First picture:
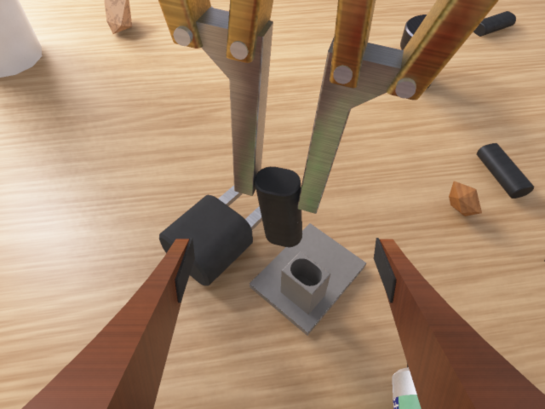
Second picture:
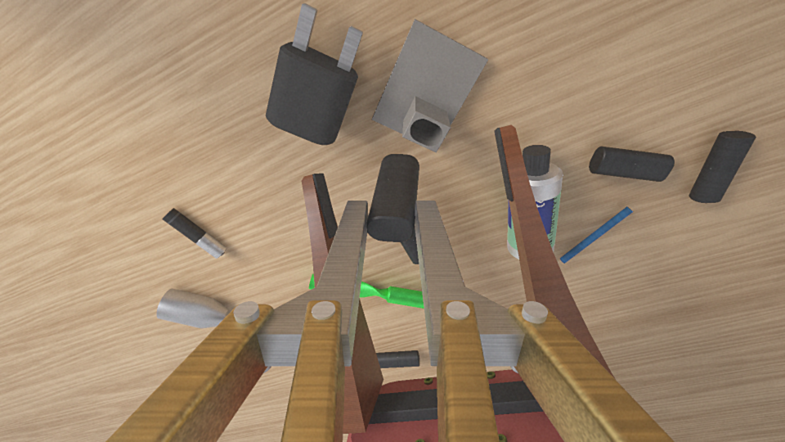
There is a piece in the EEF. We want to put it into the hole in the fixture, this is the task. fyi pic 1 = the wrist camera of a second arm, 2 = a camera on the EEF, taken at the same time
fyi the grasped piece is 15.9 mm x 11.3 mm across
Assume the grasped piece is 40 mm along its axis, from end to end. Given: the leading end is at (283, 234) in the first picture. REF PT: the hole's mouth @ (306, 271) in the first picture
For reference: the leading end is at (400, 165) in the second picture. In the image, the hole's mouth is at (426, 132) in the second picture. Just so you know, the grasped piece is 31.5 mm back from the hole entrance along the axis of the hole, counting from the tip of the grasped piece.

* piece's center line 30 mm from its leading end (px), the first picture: (279, 195)
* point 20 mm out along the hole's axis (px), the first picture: (309, 251)
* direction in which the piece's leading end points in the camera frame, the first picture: [0.07, 0.52, 0.85]
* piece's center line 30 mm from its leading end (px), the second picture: (392, 211)
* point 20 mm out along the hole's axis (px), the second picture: (427, 149)
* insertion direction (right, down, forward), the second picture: [0.05, -0.58, 0.82]
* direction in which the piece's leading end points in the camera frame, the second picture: [0.10, -0.66, 0.75]
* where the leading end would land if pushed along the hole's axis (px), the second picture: (402, 136)
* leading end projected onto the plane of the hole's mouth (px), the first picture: (282, 269)
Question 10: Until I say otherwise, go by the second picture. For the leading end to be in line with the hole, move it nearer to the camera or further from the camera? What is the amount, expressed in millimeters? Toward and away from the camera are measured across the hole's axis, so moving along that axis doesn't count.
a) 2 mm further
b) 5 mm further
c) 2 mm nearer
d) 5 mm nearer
c
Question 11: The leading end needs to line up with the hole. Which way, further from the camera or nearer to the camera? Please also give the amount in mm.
nearer, 2 mm
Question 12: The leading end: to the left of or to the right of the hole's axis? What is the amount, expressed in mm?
left, 12 mm
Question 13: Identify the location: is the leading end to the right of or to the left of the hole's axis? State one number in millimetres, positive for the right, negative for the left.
-12
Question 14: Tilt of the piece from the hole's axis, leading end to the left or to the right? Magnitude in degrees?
right, 3°
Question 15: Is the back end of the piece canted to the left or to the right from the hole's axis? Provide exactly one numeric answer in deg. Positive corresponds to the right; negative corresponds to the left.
-3
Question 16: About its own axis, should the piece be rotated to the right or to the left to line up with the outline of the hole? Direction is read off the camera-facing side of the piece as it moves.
right
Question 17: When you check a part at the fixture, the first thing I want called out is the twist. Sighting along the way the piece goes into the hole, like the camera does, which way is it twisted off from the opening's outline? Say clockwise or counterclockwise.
counterclockwise
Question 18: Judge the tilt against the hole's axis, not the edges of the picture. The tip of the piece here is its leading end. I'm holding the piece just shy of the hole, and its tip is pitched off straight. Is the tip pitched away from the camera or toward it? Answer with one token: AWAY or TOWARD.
TOWARD
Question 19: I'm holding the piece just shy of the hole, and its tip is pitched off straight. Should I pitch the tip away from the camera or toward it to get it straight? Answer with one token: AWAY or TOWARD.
AWAY
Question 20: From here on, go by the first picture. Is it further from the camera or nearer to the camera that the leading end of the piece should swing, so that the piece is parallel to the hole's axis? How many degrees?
nearer, 5°
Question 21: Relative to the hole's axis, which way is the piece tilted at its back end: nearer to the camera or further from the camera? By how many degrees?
nearer, 5°
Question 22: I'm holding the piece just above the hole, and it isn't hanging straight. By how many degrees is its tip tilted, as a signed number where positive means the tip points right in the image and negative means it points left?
4°
